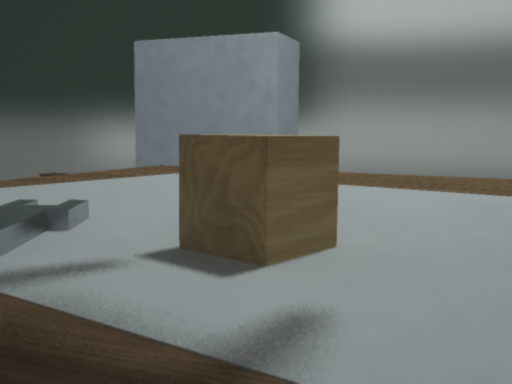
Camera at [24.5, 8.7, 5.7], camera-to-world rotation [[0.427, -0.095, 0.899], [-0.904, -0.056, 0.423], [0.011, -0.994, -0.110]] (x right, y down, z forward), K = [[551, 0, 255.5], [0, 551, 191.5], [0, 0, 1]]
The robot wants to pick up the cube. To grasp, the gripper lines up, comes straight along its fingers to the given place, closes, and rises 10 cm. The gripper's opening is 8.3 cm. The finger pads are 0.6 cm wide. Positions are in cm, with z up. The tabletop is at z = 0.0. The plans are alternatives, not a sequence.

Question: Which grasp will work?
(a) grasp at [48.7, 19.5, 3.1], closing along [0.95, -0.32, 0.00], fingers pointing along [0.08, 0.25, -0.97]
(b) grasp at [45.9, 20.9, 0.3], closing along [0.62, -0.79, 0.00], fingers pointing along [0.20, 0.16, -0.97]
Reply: (a)

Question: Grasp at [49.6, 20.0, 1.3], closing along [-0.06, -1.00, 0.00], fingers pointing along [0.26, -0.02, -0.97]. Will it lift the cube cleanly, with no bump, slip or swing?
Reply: Yes.

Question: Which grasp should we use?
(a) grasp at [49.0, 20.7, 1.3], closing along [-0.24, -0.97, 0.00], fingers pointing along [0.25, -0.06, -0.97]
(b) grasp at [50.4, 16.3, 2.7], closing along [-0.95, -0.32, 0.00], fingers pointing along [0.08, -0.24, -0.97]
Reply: (a)

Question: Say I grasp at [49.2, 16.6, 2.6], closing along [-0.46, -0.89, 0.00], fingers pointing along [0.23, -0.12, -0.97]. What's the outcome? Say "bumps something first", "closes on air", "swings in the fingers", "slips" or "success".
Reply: bumps something first

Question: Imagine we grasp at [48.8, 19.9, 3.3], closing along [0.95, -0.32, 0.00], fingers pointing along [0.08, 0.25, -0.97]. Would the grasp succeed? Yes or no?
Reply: Yes
